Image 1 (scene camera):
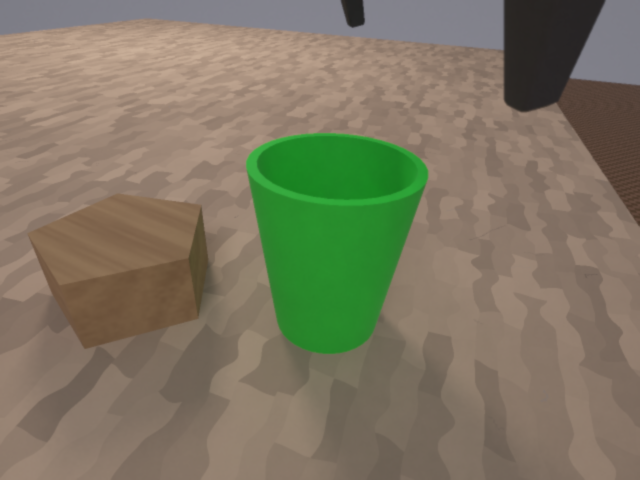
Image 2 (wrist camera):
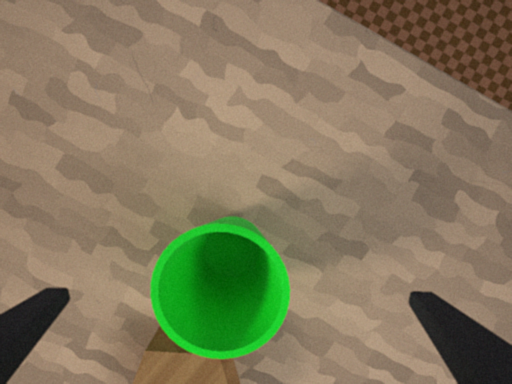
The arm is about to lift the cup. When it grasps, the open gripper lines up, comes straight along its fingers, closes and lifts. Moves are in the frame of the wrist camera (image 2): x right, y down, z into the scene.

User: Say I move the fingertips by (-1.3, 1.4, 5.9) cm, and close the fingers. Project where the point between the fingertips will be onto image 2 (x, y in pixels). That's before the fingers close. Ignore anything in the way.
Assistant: (219, 285)

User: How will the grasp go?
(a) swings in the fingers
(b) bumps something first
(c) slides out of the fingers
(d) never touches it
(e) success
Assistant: e

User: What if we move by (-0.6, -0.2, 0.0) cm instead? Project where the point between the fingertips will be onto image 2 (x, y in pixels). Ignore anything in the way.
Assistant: (221, 289)

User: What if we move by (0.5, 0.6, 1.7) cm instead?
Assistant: (254, 295)

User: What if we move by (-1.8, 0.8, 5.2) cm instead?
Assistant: (207, 277)

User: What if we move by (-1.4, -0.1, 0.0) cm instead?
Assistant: (195, 291)

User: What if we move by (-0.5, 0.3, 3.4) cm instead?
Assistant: (232, 276)

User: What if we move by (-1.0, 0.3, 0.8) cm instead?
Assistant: (210, 297)

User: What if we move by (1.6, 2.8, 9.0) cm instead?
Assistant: (274, 293)

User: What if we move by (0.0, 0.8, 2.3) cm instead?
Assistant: (242, 297)
